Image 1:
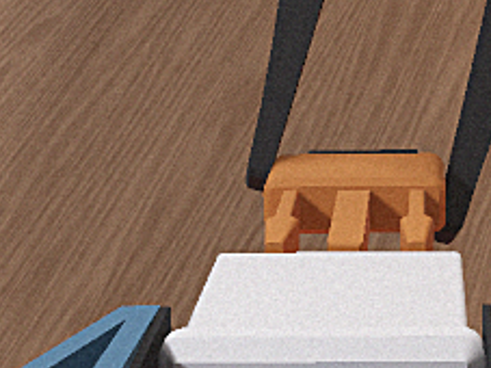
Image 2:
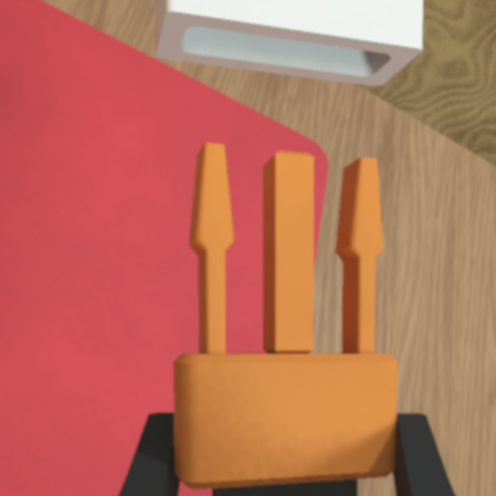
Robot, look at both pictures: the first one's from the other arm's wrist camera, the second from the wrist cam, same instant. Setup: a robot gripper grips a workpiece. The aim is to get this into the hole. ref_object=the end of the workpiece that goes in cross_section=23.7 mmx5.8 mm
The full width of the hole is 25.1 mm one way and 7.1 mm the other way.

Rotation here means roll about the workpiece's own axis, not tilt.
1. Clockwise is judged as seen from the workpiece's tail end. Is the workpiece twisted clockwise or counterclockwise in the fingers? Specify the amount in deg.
17.2° clockwise
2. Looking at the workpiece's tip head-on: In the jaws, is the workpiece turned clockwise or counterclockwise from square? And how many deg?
17.2° counterclockwise
